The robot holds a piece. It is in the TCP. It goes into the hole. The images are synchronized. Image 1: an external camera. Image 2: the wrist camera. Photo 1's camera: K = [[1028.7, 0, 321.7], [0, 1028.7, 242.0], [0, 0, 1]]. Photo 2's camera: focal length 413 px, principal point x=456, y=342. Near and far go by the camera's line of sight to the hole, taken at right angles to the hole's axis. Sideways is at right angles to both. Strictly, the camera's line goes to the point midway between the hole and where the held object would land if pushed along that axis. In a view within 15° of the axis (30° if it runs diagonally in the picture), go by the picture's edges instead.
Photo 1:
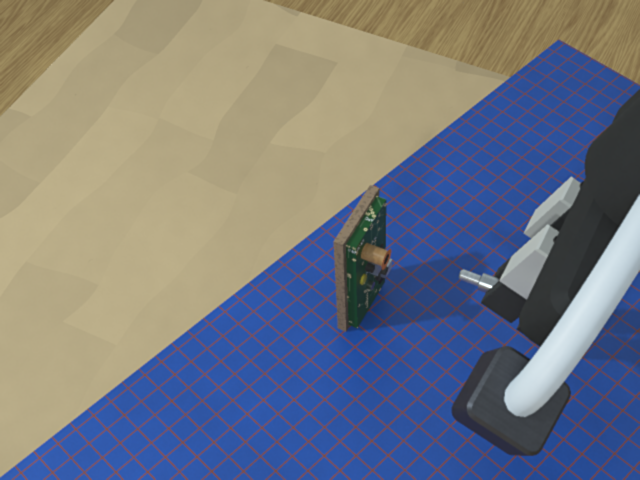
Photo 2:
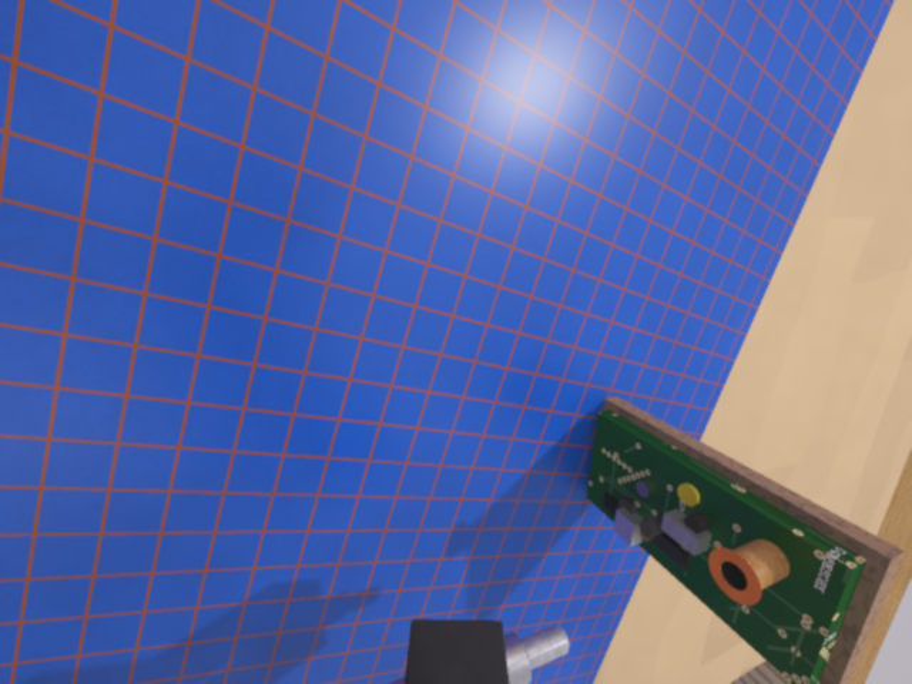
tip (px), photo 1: x=460, y=273
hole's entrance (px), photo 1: x=386, y=259
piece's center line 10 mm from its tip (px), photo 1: x=478, y=280
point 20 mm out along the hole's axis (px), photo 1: x=423, y=273
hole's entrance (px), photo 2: x=733, y=575
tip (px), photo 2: x=563, y=637
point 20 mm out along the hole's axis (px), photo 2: x=666, y=608
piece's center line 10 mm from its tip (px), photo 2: x=524, y=654
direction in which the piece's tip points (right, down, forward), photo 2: [0.93, -0.13, 0.34]
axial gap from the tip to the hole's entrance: 33.0 mm
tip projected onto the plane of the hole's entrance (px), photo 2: x=670, y=588
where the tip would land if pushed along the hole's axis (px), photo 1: x=400, y=251
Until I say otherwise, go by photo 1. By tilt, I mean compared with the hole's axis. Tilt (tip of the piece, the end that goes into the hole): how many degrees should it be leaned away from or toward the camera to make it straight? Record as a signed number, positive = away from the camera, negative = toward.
3°
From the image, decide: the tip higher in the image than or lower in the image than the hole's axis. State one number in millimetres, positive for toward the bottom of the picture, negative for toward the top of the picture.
-6.2
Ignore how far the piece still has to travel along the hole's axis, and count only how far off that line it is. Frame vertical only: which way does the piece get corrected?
Toward the bottom
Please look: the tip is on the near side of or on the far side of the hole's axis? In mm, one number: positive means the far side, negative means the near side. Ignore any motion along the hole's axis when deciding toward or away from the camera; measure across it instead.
19.7
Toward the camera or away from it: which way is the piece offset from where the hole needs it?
Away
